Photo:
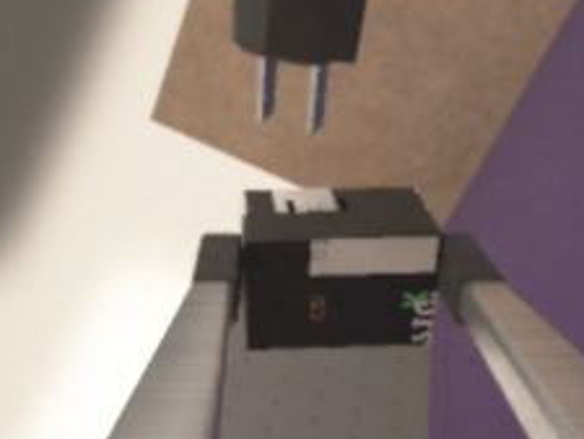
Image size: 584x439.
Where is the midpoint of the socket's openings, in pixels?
(316, 205)
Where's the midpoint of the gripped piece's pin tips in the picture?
(289, 124)
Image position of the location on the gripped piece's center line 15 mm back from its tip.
(293, 62)
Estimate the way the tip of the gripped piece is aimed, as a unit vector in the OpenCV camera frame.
[-0.05, 0.83, 0.56]
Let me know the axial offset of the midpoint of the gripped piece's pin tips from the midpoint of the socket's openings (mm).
19.1 mm
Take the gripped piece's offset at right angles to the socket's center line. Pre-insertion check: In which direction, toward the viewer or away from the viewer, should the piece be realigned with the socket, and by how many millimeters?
Toward the viewer, 2.3 mm
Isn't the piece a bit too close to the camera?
No
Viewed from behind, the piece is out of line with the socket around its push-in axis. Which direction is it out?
Clockwise
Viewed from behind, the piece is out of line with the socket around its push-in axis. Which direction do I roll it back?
Counterclockwise
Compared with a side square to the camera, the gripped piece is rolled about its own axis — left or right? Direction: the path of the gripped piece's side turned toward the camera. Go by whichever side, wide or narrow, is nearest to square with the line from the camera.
left
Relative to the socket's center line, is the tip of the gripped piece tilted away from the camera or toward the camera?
away
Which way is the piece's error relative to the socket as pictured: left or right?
Left
